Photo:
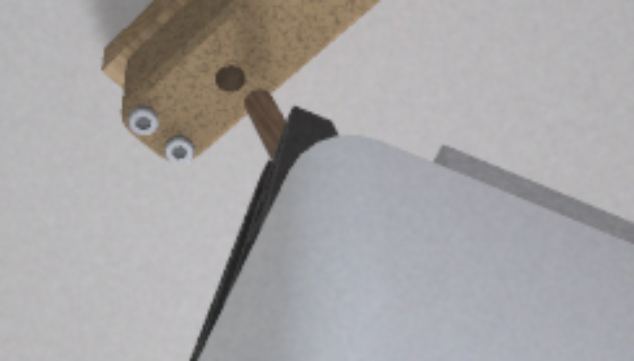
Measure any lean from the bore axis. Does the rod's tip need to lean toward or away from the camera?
It needs to lean toward the camera.

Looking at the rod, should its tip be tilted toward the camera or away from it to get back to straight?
toward

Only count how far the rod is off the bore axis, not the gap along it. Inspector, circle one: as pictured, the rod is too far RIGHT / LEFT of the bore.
Right

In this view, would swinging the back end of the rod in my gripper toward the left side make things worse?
No

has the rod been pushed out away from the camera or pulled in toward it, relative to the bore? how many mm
pushed out away from the camera, 4 mm
